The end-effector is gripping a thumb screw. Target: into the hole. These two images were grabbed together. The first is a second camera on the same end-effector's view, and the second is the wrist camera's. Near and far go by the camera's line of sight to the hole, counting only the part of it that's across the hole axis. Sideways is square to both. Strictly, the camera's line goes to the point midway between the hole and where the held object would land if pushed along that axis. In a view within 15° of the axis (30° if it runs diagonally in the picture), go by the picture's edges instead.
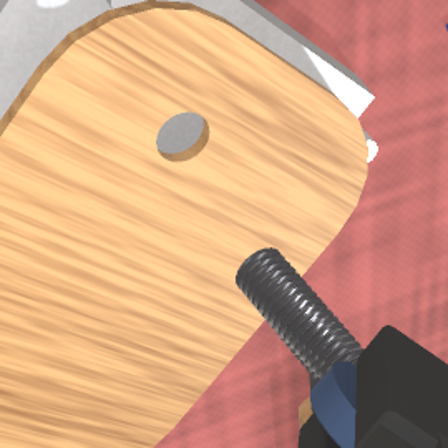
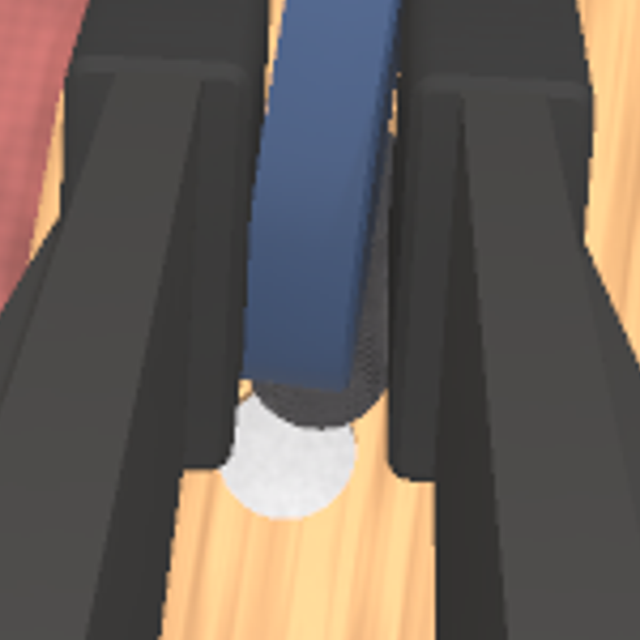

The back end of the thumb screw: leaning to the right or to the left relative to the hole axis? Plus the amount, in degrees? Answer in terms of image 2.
Right, 1°
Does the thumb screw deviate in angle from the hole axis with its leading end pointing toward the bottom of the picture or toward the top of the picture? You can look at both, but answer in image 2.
Down
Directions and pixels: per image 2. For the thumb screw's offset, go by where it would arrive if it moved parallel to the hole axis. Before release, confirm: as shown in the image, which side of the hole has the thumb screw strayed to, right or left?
Right
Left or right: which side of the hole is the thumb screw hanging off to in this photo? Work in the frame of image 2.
right
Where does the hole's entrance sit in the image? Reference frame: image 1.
(183,137)
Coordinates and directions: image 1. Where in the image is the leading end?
(257,267)
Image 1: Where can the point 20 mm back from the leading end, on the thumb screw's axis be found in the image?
(339,365)
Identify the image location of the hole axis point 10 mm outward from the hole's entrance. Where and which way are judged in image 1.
(209,174)
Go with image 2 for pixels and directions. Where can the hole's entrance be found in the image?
(286,448)
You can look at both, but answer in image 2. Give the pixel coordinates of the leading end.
(320,364)
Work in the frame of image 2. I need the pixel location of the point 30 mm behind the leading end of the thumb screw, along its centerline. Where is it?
(336,109)
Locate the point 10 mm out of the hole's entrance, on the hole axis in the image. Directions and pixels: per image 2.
(284,421)
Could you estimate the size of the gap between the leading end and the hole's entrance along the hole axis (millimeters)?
30.3 mm
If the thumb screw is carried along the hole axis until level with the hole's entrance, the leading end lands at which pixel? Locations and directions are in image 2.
(320,454)
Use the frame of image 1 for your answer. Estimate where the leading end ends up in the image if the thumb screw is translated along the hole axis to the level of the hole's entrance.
(174,148)
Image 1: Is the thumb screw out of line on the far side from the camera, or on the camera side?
On the far side from the camera, 0.7 mm.
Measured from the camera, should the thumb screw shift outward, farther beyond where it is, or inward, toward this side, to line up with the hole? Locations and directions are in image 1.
Inward
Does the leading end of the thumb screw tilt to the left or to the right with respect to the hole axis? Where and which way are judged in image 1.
Left
